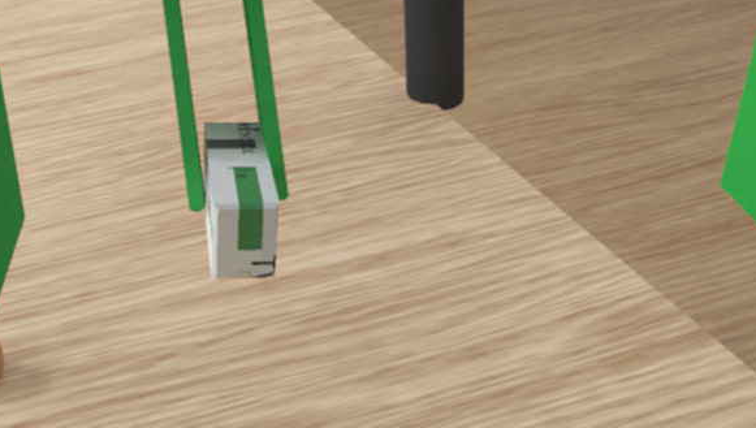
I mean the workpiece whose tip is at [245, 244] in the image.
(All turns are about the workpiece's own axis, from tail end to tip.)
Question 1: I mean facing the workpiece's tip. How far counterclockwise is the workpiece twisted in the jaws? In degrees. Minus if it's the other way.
-8
